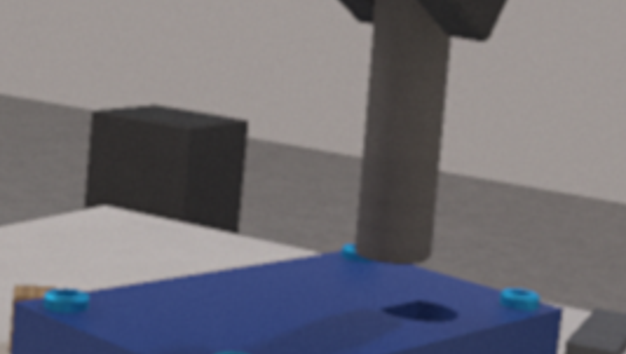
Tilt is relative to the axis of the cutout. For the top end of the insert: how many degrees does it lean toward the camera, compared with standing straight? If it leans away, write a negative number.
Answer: +3°

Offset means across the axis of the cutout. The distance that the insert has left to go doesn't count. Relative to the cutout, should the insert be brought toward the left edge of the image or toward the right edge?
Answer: It should be brought toward the right edge.
